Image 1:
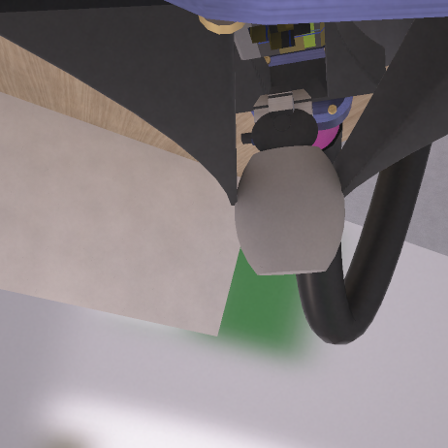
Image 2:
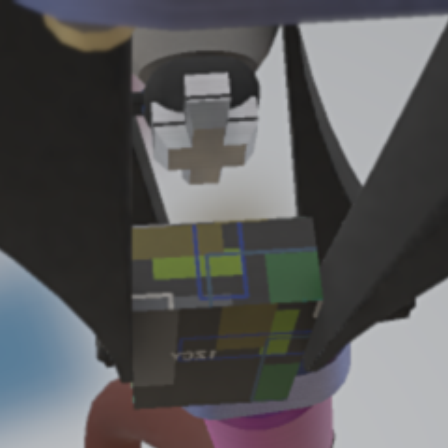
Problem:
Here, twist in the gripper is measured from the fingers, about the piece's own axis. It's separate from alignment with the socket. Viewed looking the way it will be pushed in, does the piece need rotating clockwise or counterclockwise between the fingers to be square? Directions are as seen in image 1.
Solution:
clockwise

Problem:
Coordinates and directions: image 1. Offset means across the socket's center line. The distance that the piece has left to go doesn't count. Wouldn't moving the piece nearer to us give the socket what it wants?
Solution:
Yes

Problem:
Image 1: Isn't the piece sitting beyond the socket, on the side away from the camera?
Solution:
Yes

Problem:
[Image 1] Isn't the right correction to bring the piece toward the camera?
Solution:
Yes
